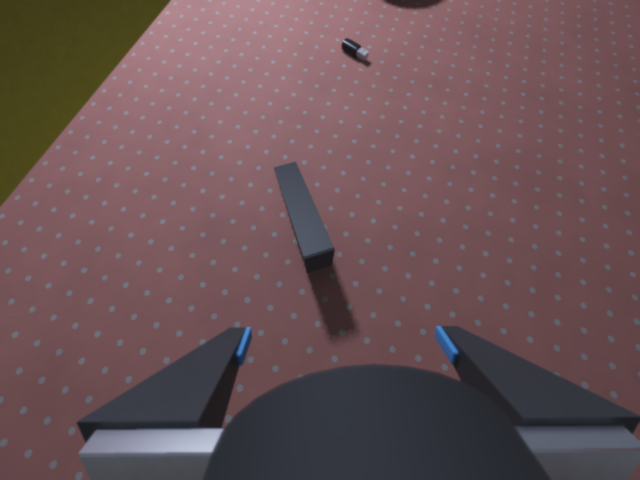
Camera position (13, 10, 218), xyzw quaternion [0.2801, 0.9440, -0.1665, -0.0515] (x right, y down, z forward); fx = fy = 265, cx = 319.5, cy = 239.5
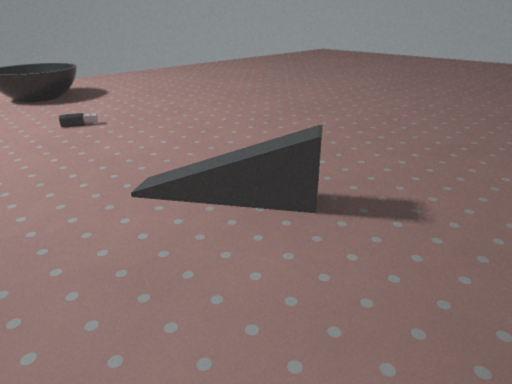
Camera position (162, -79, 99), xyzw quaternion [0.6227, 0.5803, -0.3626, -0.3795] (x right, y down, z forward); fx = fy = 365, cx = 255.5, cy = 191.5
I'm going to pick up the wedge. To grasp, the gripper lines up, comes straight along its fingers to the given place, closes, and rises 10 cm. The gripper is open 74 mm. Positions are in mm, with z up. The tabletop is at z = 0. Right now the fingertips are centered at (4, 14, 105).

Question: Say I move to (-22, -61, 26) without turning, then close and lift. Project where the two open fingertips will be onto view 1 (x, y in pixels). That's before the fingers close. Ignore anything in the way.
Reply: (258, 230) and (353, 229)

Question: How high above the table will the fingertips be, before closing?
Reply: 26 mm

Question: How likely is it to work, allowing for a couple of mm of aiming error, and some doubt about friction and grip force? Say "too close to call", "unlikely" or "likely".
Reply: likely

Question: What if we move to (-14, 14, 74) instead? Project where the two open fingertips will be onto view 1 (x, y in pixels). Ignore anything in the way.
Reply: (295, 313) and (435, 312)

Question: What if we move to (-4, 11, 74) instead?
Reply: (276, 320) and (418, 319)

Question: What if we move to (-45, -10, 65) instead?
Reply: (321, 252) and (442, 252)
